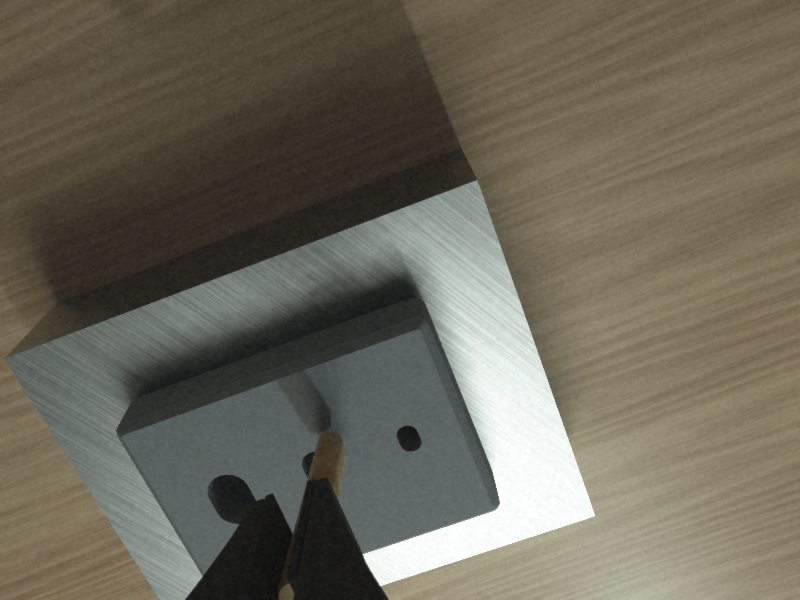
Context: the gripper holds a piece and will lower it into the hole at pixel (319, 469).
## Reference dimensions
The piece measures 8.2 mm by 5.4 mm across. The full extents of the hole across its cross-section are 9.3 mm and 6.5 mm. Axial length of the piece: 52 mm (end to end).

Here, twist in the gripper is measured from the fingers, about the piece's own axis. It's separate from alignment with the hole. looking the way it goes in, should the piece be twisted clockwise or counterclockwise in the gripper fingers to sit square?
counterclockwise
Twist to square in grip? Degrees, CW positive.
-14°
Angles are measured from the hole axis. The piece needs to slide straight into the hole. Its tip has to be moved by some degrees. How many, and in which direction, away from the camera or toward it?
7 degrees, toward the camera.
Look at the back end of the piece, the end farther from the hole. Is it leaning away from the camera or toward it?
Toward it
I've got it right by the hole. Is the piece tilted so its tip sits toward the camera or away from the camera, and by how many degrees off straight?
Tip away from the camera, 7°
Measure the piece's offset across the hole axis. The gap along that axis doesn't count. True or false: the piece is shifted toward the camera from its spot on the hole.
True
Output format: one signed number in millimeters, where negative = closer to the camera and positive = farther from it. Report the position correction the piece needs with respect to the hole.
7
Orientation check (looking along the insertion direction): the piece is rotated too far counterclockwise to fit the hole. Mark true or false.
False
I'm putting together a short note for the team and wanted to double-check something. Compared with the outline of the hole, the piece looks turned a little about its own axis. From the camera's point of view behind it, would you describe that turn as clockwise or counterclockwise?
Clockwise
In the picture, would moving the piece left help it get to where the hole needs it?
Yes
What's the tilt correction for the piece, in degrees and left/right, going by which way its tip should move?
4° left
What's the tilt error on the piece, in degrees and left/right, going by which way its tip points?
4° right
